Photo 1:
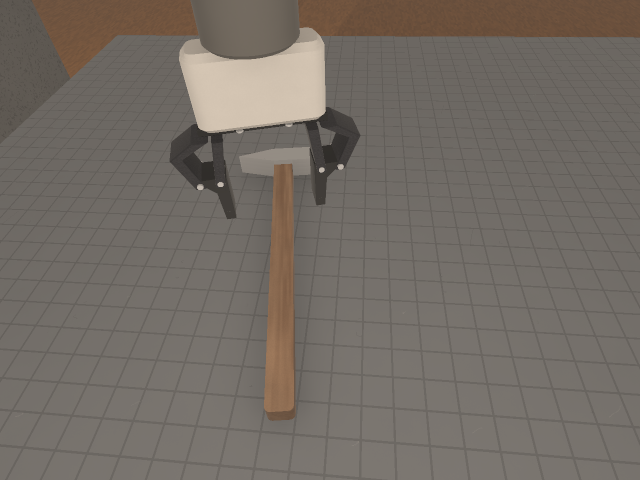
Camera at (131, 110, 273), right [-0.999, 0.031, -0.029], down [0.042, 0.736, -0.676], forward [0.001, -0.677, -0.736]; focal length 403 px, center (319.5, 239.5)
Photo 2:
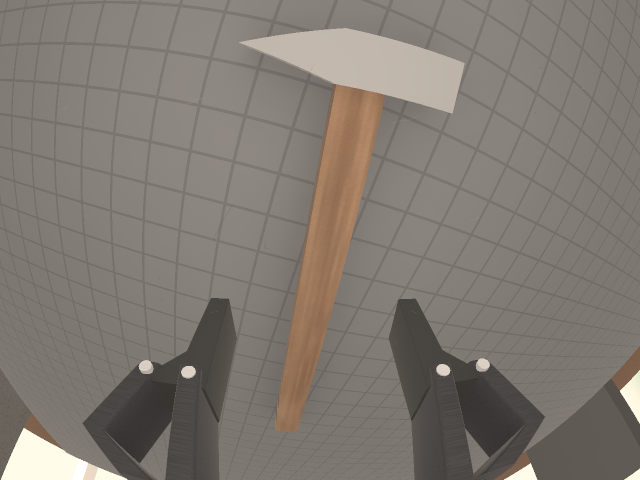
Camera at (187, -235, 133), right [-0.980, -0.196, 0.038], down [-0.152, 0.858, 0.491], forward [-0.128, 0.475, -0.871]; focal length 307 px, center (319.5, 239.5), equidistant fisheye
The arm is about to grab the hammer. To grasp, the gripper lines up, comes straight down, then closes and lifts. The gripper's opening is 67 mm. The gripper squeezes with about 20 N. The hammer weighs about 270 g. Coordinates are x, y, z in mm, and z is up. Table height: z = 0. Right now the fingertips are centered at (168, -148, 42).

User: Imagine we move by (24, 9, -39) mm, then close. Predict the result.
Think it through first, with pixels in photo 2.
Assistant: Open fingertips: (203, 274) and (328, 276)
Their height above the table: 3 mm
Way in: a finger hits the hammer at (328, 308).
Answer: A finger hits the hammer on the way in.

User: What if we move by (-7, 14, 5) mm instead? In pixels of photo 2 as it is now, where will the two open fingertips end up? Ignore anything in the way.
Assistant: (246, 352) and (399, 351)
